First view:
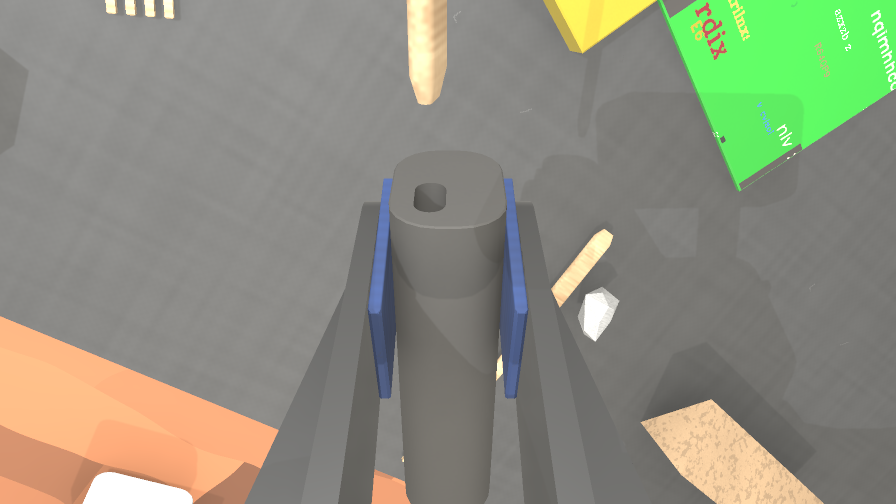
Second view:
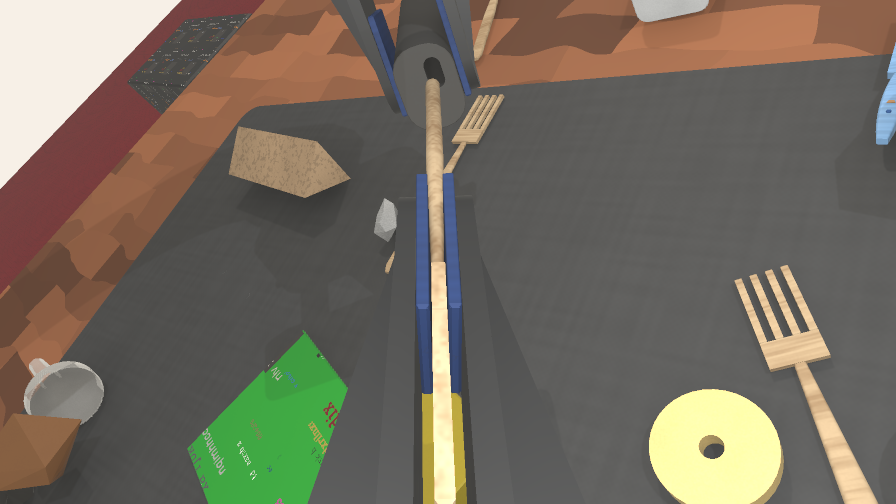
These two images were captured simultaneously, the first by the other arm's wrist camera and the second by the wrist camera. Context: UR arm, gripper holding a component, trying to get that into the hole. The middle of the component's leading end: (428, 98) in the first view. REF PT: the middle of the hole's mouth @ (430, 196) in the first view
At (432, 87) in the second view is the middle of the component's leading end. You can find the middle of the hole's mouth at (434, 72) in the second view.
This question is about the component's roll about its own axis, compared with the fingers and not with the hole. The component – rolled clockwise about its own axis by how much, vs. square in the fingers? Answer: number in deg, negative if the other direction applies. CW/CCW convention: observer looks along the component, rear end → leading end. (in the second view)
1
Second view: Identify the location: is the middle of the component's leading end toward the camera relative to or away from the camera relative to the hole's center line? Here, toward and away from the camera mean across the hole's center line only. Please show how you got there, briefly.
The second view: leading end at (432, 87), hole at (434, 72)
The first view: leading end at (428, 98), hole at (430, 196)
Let g be the gap along the axis, d the offset away from the second view's camera, and s the offset to the right in the second view
s ≈ -0.6 mm
In the second view it looks 3.9 mm out along the axis: 0.34 g + 0.94 d = 3.9
In the first view it looks 13.7 mm out along the axis: 0.87 g + 0.46 d + 0.16 s = 13.7
Solving: g = 16.9 mm, d = -2.0 mm
So: Toward
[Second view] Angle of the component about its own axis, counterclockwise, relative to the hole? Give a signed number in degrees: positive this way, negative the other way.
-18
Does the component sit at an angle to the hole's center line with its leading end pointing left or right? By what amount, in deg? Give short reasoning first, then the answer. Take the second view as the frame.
Leading end at (432, 87)
50 mm back along its center line: (435, 177)
If it were straight, that would be at (435, 177)
The difference has a component of 0.4 px left
At about 4.86 px/mm, that's 0.4 / 4.86 = 0.1 mm
Its rear end leans asin(0.1 / 50) = 0° that way
So: 0°
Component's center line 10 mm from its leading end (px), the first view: (427, 24)
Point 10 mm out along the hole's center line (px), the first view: (429, 137)
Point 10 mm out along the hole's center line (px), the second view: (434, 85)
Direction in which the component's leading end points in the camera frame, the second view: [-0.03, -0.58, 0.81]
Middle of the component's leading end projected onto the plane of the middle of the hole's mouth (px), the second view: (431, 66)
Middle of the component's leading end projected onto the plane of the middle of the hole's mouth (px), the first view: (430, 202)
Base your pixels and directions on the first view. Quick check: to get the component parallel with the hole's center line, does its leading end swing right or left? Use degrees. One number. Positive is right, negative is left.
0
